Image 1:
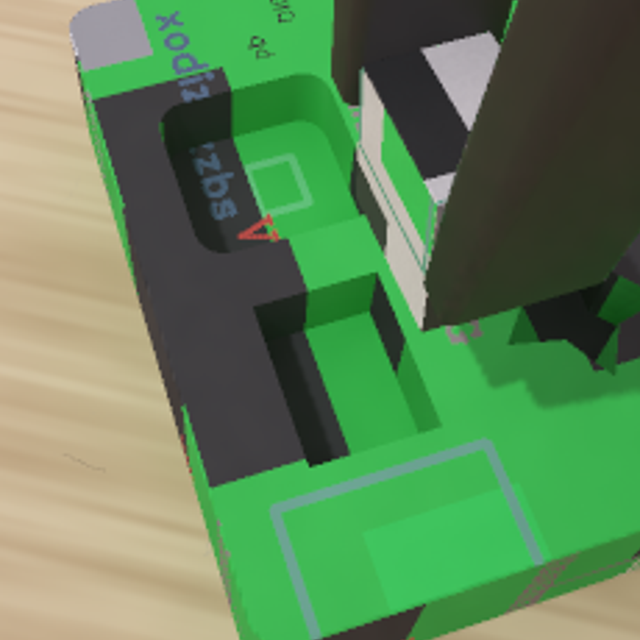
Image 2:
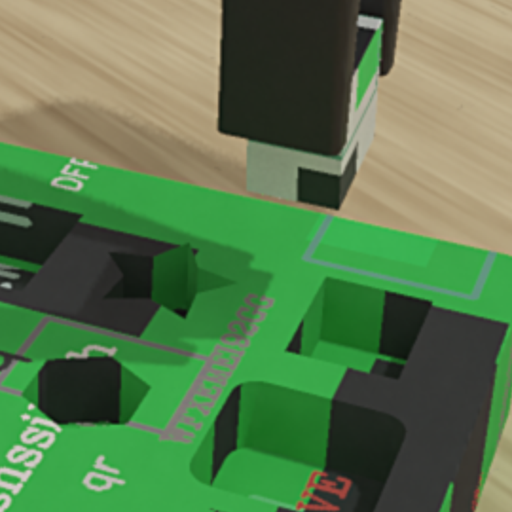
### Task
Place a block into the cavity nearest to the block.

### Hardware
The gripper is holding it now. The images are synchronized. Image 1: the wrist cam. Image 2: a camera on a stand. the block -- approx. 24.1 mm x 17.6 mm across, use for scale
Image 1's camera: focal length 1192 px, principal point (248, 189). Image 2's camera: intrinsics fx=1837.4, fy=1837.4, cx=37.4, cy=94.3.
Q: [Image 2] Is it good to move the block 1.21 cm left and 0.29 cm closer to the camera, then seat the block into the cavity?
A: Not yet. That move goes the wrong way. Swing the block's back end 8° farther from the camera, pivoting on its bottom. Shift the block 1.21 cm right and 0.29 cm closer to the camera. Then push it straight in.
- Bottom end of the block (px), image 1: (446, 245)
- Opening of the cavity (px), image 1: (344, 365)
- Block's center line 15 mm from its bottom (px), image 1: (456, 175)
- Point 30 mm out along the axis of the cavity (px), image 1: (359, 278)
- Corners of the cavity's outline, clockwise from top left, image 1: (252, 306), (377, 271), (442, 426), (309, 468)
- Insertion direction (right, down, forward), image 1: [0.00, 0.52, 0.85]
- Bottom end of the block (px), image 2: (311, 163)
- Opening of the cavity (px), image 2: (360, 325)
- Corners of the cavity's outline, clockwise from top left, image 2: (325, 276), (433, 301), (398, 379), (284, 351)
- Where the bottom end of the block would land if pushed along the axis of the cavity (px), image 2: (298, 310)
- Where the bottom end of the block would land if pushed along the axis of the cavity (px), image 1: (418, 344)
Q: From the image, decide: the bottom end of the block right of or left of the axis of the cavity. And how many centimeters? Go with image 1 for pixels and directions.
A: 1.06 cm right
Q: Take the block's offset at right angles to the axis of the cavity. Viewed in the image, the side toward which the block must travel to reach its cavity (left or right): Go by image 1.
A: Left
